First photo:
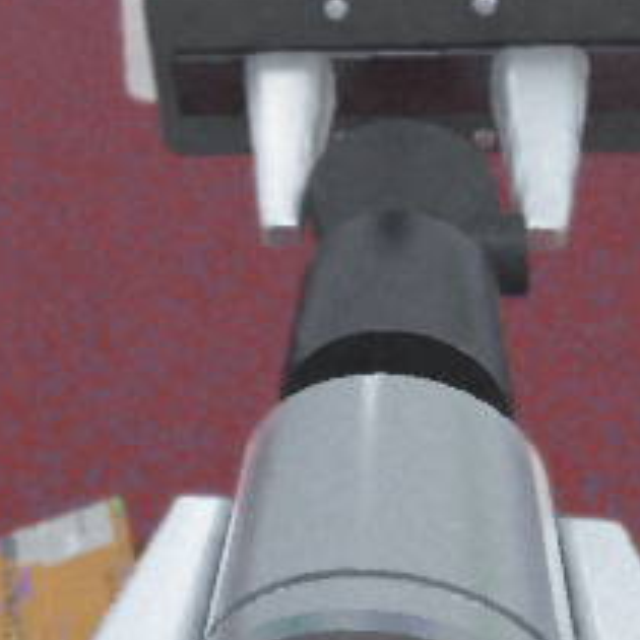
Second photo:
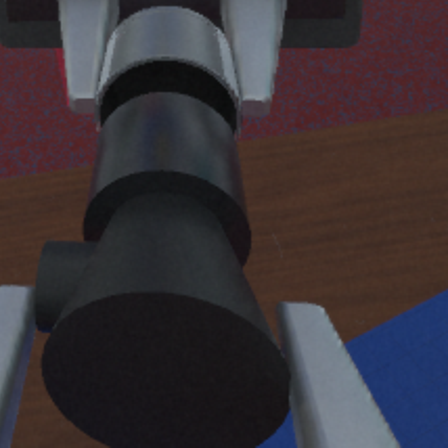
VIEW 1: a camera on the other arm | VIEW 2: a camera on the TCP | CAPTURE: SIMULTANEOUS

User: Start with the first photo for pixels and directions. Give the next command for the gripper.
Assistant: It's lined up and straight, so push it straight in.
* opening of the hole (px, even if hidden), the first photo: [392, 489]
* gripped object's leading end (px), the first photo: [394, 420]
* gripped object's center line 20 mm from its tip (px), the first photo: [398, 311]
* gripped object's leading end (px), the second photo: [166, 147]
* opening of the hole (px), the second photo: [167, 119]
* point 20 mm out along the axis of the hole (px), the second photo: [166, 182]
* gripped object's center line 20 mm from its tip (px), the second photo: [165, 221]
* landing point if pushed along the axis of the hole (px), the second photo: [167, 119]
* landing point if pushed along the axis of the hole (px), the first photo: [392, 489]

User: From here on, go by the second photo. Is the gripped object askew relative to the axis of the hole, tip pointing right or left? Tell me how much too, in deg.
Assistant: 0°
